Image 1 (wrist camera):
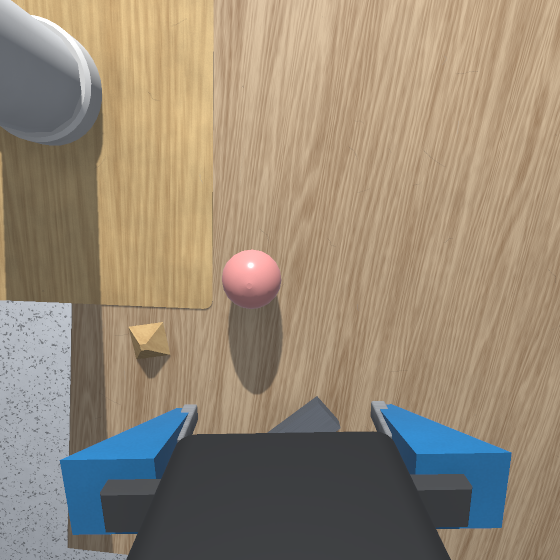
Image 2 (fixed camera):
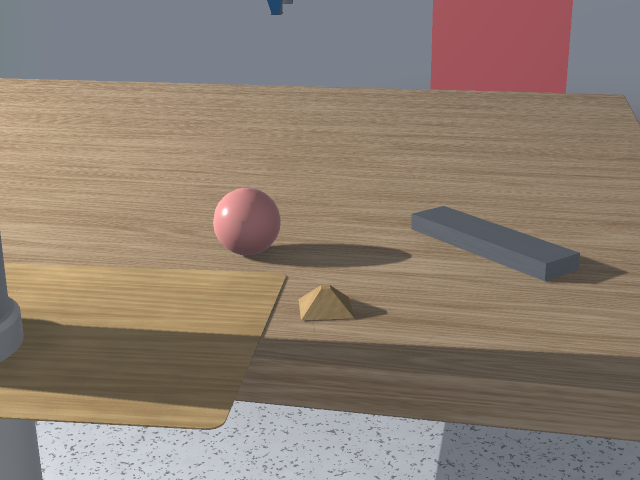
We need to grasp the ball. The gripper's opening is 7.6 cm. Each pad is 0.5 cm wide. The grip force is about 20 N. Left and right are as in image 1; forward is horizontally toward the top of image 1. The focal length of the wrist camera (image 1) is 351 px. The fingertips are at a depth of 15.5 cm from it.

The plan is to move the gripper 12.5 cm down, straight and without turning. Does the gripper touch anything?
No

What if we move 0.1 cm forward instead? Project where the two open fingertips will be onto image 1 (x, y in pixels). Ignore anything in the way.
(197, 409) and (370, 406)

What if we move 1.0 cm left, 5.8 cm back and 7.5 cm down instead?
(212, 425) and (323, 423)
